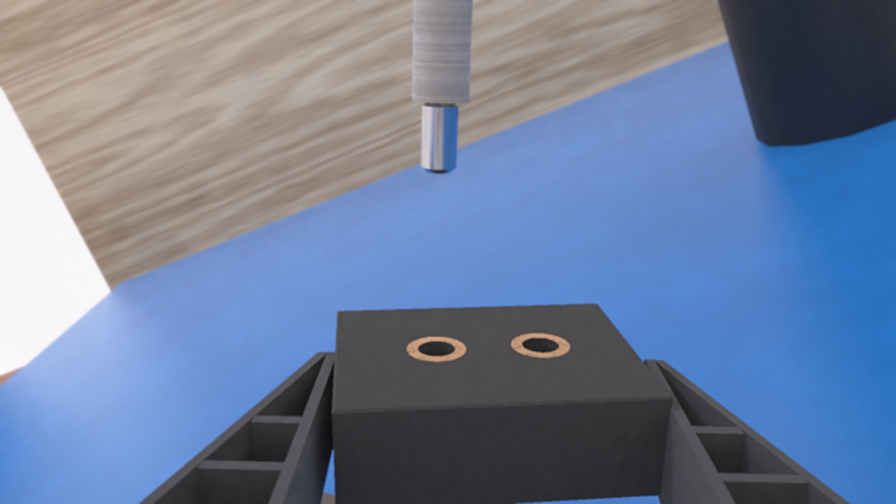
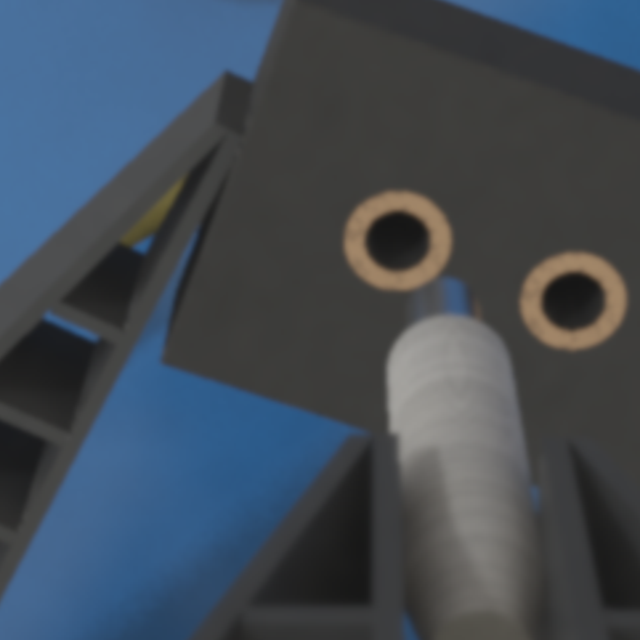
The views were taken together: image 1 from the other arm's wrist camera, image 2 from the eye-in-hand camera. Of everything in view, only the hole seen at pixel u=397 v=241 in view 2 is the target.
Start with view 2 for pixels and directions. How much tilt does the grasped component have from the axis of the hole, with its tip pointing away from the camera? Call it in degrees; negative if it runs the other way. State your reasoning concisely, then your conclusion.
If it were straight, the grasped component would be seen about 25° from end-on
It's seen about 25° from end-on
Its back end leans 25 - 25 = 0°
Answer: 0
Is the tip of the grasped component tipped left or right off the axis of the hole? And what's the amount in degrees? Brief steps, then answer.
Tip at [441, 306]
30 mm back along its center line: [464, 505]
If it were straight, that would be at [454, 507]
The difference has a component of 10.1 px right
At about 16.04 px/mm, that's 10.1 / 16.04 = 0.6 mm
Its back end leans asin(0.6 / 30) = 1° that way, so its tip points left
Answer: left, 1°
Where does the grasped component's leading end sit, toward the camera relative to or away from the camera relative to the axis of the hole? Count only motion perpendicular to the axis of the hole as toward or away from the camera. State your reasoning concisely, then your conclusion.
View 2: tip at [441, 306], hole at [397, 241]
View 1: tip at [438, 171], hole at [436, 348]
Let g be the gap along the axis, d the offset away from view 2's camera, and s the offset to the right in view 2
s ≈ 3.4 mm
In view 2 it looks 5.0 mm out along the axis: 0.39 g + 0.92 d - 0.02 s = 5.0
In view 1 it looks 27.4 mm out along the axis: 0.91 g - 0.36 d + 0.2 s = 27.4
Solving: g = 27.0 mm, d = -5.9 mm
Answer: toward
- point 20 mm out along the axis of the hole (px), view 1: [437, 226]
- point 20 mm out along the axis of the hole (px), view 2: [399, 339]
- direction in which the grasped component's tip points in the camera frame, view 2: [-0.03, -0.36, 0.93]
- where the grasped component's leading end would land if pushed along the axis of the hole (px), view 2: [433, 176]
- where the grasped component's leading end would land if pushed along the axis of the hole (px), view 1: [437, 331]
